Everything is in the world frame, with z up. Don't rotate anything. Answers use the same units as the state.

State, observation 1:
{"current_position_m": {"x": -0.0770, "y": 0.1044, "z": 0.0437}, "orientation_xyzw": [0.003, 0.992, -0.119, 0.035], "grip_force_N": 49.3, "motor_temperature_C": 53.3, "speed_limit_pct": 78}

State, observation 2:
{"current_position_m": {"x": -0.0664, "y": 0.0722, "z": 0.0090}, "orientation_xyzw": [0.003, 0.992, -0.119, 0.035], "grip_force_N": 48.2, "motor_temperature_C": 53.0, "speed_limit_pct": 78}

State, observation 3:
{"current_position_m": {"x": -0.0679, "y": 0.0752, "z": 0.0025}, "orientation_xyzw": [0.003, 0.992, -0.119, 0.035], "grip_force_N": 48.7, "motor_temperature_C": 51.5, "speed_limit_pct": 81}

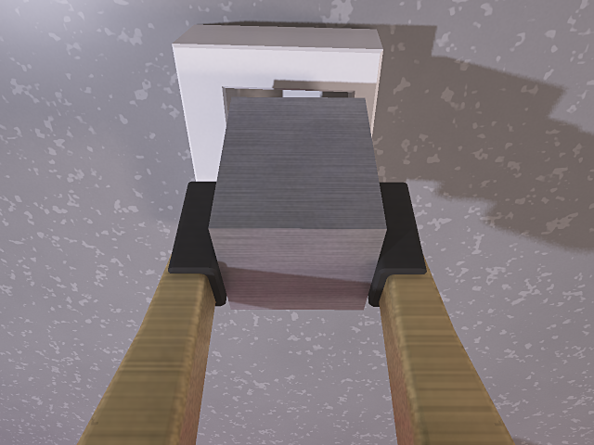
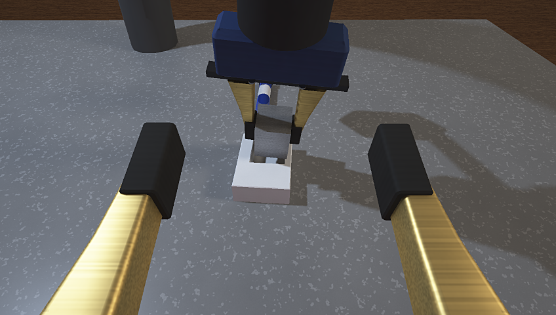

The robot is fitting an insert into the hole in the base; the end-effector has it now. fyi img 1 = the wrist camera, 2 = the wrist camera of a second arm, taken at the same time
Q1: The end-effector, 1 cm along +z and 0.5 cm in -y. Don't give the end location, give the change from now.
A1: {"x": 0.0000, "y": -0.0050, "z": 0.0100}
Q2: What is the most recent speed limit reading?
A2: 81%
